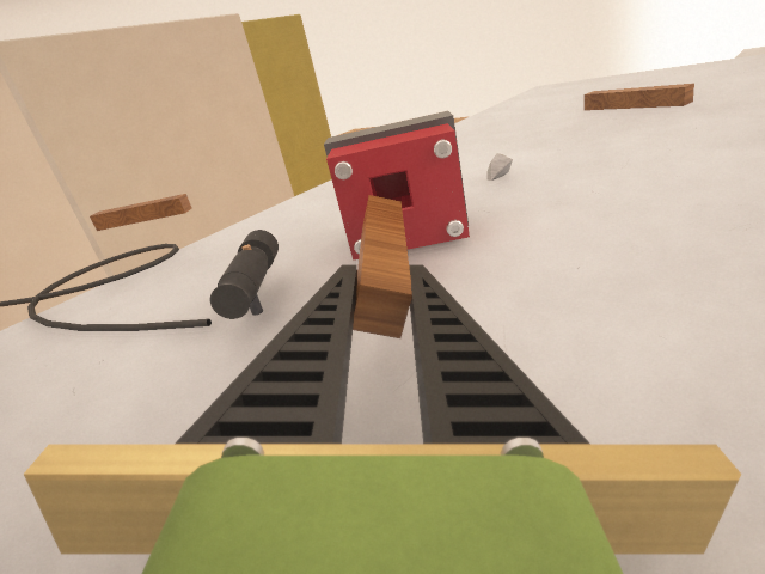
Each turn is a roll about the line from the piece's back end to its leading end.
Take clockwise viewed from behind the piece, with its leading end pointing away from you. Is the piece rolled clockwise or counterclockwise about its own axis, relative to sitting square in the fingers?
clockwise
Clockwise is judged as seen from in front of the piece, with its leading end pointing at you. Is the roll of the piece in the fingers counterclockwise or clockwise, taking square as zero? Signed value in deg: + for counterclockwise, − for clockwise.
+12
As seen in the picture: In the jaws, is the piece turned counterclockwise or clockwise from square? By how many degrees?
12 degrees clockwise
